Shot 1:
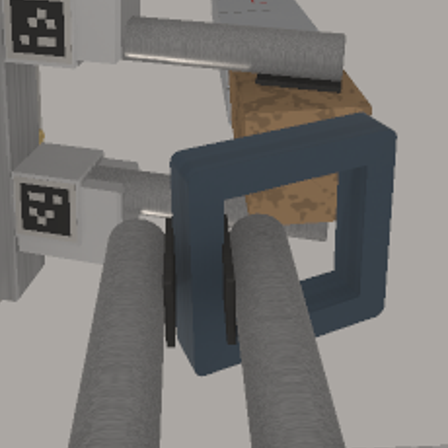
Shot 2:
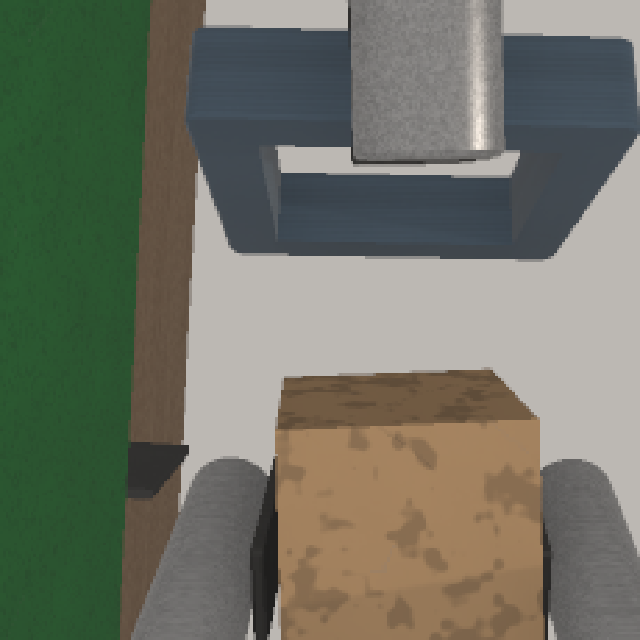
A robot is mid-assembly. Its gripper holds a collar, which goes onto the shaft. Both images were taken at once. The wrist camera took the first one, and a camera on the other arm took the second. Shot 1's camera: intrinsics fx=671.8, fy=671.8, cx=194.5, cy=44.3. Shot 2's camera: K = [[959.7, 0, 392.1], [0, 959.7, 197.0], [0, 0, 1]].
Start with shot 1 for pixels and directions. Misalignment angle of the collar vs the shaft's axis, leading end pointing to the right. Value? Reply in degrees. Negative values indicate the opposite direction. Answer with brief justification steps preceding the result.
Leading end at [273, 226]
10 mm back along its center line: [305, 260]
If it were straight, that would be at [281, 262]
The difference has a component of 22.4 px to the right
At about 6.65 px/mm, that's 22.4 / 6.65 = 3.4 mm
Its tail end leans asin(3.4 / 10) = 20° that way, so its leading end points to the left
Answer: -20
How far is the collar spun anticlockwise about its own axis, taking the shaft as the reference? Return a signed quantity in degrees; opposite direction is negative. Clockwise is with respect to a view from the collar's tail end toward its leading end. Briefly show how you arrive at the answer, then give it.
Across its leading end, its midline runs from [172, 253] to [362, 202]
Matched to the shaft, that would run from [173, 256] to [362, 199]
So it's rolled about 2° clockwise
Answer: -2
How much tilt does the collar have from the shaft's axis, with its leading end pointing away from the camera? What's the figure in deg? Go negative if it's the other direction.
-9
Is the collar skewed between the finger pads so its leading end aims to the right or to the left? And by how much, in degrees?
Left, 21 degrees
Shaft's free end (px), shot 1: [309, 168]
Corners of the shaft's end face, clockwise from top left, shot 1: [244, 114], [371, 105], [371, 218], [250, 227]
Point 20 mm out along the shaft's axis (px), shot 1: [331, 222]
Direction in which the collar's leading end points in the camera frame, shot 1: [-0.38, -0.28, 0.88]
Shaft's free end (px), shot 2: [397, 395]
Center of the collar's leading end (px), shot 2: [402, 202]
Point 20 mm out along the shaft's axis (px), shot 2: [393, 200]
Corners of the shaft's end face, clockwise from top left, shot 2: [283, 377], [490, 369], [539, 419], [275, 430]
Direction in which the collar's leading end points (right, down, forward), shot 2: [0.00, 0.94, -0.35]
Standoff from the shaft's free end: 20.0 mm
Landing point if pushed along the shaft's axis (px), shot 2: [407, 418]
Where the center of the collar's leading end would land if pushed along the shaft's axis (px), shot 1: [259, 171]
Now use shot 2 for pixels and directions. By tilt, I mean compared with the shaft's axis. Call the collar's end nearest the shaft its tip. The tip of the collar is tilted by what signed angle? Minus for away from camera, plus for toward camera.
+21°
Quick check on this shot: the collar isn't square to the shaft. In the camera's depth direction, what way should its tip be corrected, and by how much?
Away from the camera, 21°
